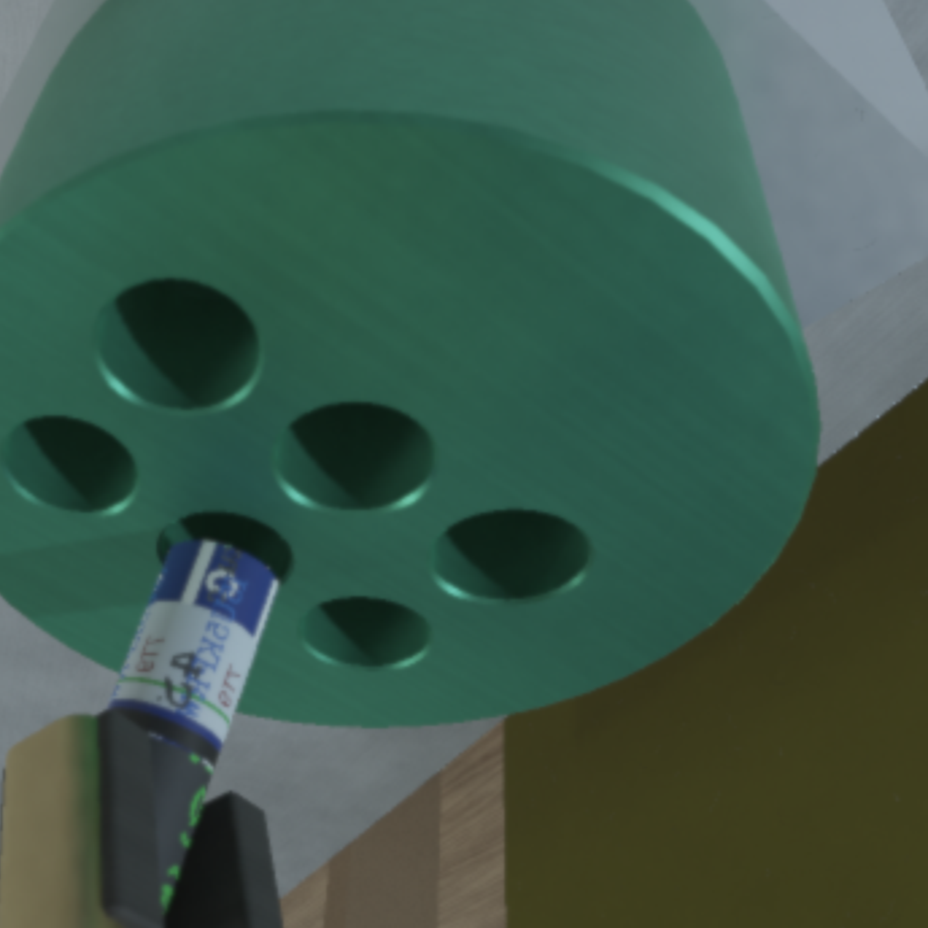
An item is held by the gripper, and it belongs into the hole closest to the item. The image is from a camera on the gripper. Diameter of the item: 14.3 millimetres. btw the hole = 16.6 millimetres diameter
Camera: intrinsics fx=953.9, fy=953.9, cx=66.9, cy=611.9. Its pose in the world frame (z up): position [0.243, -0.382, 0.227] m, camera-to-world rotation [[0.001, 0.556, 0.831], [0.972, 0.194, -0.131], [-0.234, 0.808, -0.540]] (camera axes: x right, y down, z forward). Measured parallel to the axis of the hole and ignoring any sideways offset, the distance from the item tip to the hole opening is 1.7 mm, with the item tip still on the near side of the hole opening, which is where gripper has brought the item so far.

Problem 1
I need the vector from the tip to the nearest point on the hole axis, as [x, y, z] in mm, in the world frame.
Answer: [-0.2, -0.1, 0.0]
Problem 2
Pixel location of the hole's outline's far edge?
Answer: [217, 594]
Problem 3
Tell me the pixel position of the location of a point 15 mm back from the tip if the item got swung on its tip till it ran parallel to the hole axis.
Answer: [204, 668]
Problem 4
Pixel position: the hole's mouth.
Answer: [224, 557]
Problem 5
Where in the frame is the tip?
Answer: [222, 568]
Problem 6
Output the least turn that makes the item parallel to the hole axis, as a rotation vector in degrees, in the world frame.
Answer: [-9, -12, 0]
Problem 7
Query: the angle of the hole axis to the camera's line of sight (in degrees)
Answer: 52
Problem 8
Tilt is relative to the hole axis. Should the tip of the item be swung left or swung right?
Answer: It should be swung left.
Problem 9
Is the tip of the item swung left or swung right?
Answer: It's swung right.
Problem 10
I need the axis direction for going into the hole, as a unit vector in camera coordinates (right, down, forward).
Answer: [0.23, -0.81, 0.54]
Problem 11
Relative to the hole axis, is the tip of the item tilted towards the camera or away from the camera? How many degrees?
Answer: 12 degrees towards
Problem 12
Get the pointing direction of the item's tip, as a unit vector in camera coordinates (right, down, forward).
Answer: [0.37, -0.87, 0.33]
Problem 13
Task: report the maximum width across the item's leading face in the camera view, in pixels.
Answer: 114
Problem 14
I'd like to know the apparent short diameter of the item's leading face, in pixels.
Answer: 48
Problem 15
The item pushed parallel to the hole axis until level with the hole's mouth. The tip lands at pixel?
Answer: [224, 558]
